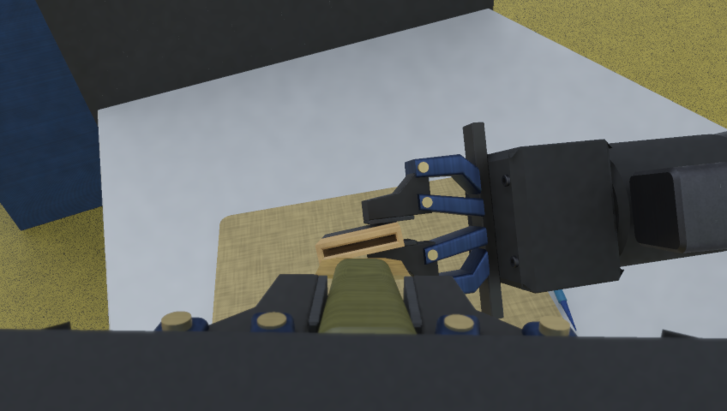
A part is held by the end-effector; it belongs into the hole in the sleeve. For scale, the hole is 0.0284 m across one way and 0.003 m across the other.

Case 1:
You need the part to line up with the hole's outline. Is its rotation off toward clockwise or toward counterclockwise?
It's off toward clockwise.
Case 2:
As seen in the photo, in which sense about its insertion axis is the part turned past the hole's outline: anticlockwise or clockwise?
clockwise
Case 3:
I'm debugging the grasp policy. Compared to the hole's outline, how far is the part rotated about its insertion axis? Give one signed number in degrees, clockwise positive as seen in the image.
13°
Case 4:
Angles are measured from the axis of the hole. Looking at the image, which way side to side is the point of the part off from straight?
Left
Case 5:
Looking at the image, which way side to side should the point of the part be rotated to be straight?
Right
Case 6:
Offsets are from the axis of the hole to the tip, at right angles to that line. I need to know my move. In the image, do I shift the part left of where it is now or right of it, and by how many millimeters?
Left of it, 0.9 mm
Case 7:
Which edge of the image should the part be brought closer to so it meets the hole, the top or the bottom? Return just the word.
top
